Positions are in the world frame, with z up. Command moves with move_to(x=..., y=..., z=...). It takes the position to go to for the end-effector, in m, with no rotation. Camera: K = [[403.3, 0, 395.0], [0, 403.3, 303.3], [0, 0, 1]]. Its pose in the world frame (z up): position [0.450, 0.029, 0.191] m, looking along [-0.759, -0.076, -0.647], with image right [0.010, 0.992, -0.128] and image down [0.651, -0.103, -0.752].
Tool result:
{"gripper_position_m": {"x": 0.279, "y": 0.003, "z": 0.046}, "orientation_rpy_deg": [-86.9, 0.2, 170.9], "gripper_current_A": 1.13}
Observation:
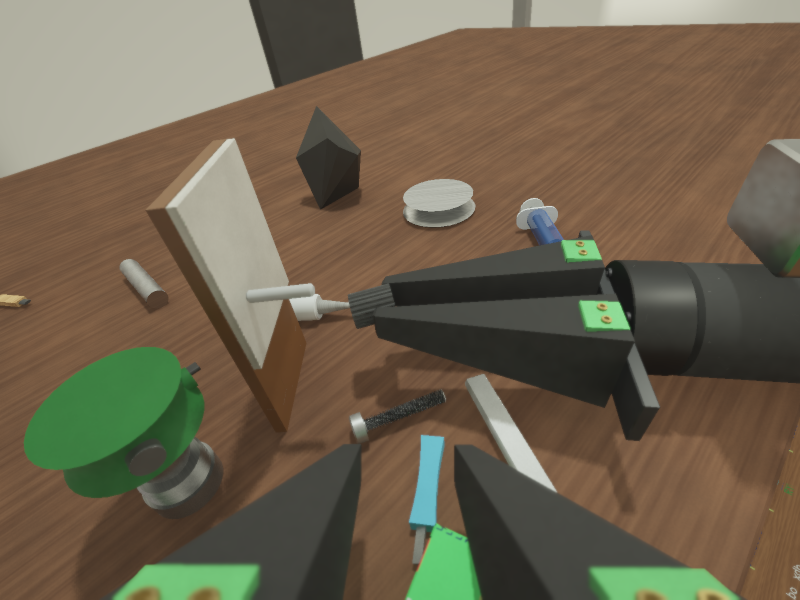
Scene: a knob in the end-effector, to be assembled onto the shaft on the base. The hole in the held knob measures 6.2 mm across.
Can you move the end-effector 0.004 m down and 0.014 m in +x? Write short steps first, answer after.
Now at {"x": 0.279, "y": 0.003, "z": 0.046}
Move by {"x": 0.014, "y": 0.000, "z": -0.004}
x: 0.279 + 0.014 = 0.293
y: 0.003 + 0.000 = 0.003
z: 0.046 - 0.004 = 0.042
Answer: move_to(x=0.293, y=0.003, z=0.042)
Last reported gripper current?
1.13 A
